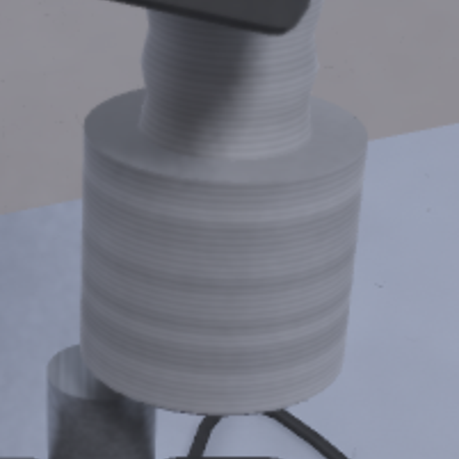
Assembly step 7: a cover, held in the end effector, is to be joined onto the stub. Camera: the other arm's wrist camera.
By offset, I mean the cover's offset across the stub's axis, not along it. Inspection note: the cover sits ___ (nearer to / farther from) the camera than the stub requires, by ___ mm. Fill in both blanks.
Nearer to, 1 mm
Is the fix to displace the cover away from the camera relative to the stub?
Yes
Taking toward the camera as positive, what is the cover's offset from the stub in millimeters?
1 mm
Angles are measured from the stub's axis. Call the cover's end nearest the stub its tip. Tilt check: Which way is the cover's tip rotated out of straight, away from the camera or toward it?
The tip is rotated 3° toward the camera.
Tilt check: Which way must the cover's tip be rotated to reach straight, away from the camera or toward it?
The tip must be rotated 3° away from the camera.
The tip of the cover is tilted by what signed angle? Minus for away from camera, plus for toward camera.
+3°
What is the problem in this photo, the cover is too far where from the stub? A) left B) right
B
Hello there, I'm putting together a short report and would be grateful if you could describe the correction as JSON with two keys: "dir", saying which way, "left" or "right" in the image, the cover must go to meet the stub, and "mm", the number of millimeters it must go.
{"dir": "left", "mm": 7}
